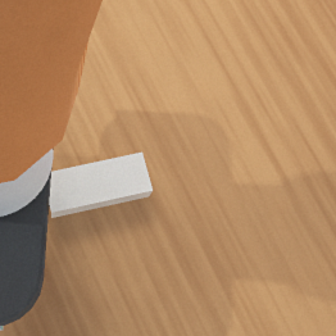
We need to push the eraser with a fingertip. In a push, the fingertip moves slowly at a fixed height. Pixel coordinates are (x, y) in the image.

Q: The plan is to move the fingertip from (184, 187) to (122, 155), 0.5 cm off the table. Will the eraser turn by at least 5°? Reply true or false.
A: true
